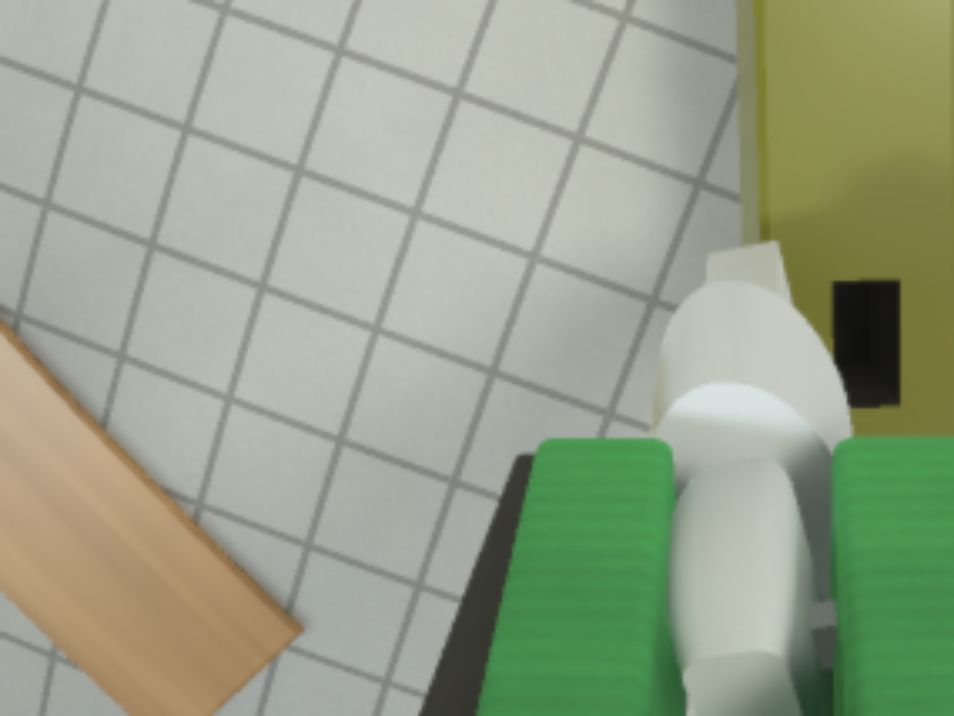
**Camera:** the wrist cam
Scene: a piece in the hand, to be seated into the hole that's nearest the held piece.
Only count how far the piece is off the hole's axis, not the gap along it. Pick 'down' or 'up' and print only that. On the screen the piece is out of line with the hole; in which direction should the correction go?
down

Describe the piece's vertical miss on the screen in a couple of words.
Too far up

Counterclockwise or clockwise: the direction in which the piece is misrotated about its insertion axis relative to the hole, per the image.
counterclockwise

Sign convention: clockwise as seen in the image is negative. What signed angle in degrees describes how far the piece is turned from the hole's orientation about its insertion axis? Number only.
12

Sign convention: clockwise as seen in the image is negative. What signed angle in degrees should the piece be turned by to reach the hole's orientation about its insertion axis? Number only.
-12

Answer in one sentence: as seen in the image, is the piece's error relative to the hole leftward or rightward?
Its error is leftward.

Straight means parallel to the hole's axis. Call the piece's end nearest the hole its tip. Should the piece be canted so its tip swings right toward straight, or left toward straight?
Left

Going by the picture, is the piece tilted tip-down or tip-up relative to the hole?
tip-up

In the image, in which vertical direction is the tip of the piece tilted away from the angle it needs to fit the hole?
Up

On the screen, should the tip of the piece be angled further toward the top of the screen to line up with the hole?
No

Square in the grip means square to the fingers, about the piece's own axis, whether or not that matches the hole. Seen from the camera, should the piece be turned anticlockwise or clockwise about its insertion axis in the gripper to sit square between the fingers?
Clockwise

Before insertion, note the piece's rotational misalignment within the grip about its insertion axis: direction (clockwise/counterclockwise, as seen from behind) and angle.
Counterclockwise, 12°
